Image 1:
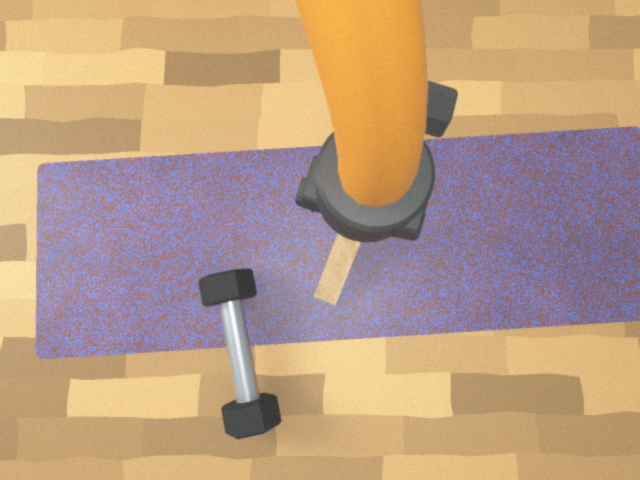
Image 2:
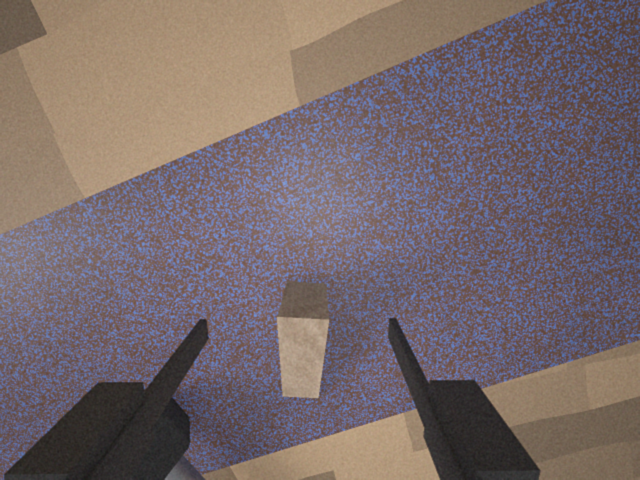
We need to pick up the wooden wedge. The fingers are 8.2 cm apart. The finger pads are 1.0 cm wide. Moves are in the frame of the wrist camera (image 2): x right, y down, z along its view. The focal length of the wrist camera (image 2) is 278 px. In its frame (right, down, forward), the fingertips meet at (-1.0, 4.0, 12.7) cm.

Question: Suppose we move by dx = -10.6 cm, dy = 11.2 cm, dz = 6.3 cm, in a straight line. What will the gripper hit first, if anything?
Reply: The dumbbell

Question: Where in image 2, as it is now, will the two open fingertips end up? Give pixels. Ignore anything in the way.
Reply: (89, 463) and (209, 462)

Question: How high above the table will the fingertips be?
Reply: 2.0 cm
